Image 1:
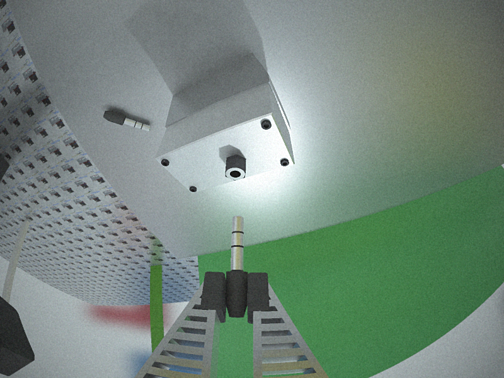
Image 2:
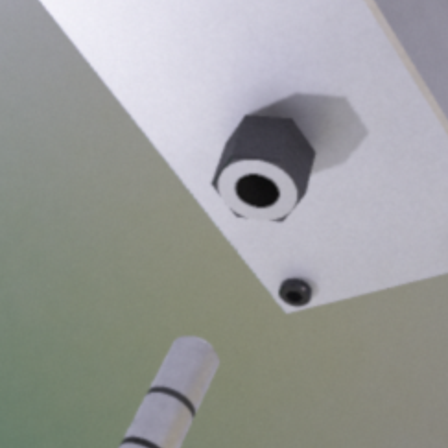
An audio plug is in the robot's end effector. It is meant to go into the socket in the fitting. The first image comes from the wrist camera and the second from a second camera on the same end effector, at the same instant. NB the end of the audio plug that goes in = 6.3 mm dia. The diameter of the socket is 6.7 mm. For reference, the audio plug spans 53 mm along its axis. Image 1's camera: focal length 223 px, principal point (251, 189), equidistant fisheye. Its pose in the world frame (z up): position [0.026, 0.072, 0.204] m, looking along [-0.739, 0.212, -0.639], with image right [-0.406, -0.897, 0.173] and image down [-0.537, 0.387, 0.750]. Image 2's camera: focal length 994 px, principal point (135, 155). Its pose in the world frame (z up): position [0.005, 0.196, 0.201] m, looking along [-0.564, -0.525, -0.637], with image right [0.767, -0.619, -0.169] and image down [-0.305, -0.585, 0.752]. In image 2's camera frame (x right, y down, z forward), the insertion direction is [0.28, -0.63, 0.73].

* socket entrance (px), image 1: (235, 174)
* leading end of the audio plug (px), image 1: (238, 216)
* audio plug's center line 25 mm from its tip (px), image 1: (237, 262)
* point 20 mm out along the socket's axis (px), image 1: (233, 201)
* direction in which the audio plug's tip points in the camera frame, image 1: [0.00, -0.88, 0.47]
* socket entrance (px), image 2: (257, 190)
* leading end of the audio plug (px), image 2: (198, 348)
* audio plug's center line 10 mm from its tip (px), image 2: (168, 410)
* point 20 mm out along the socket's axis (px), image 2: (227, 290)
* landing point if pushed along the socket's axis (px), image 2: (243, 203)
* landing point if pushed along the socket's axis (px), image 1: (239, 176)
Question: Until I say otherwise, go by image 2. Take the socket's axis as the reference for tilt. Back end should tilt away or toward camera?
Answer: toward
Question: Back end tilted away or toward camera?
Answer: away
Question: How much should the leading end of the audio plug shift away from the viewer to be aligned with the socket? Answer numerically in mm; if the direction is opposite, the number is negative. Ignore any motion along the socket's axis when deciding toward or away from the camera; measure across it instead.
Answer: -3
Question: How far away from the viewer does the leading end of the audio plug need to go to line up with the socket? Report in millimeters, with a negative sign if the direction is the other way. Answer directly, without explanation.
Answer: -3
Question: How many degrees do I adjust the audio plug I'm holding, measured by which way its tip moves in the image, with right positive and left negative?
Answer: -8°
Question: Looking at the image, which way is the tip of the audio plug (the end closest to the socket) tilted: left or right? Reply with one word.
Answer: right
